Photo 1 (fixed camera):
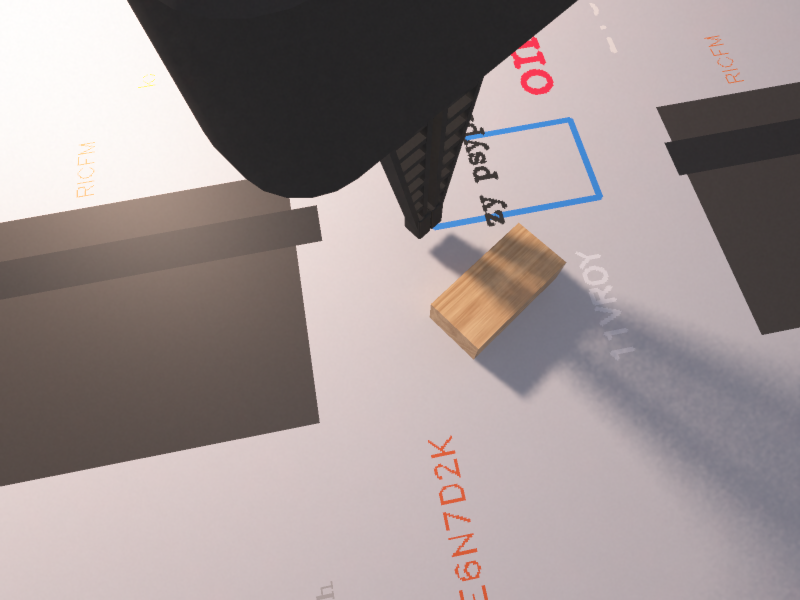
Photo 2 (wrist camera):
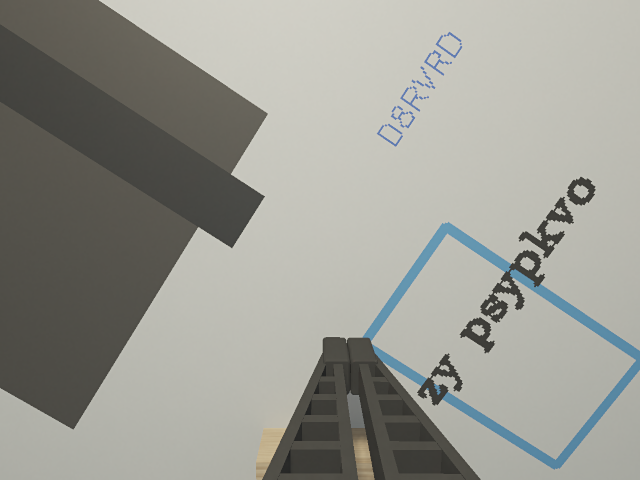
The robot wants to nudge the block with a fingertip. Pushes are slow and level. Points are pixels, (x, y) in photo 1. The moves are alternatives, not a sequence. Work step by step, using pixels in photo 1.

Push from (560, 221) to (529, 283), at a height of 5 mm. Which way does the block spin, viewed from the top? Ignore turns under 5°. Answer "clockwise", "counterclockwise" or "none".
Center of mass: (496, 290)
Looking along the push, its line passes 13 mm left of the center of mass.
Pushing on the left turns it clockwise.
Answer: clockwise

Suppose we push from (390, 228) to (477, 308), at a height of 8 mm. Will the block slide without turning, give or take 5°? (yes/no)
Center of mass: (496, 290)
Looking along the push, its line passes 13 mm right of the center of mass.
Pushing on the right turns it counterclockwise.
Answer: no

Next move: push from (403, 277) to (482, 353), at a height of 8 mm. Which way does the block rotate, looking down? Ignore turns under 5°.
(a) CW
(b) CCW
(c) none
Center of mass: (496, 290)
Looking along the push, its line passes 27 mm right of the center of mass.
Pushing on the right turns it counterclockwise.
Answer: b

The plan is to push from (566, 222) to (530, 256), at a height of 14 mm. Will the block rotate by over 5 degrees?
Center of mass: (496, 290)
The line of the push goes through the center of mass.
That leaves almost no lever to turn it.
Answer: No

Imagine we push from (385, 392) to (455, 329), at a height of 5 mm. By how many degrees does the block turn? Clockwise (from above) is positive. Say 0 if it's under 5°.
Center of mass: (496, 290)
The line of the push goes through the center of mass.
That leaves almost no lever to turn it.
Answer: 0
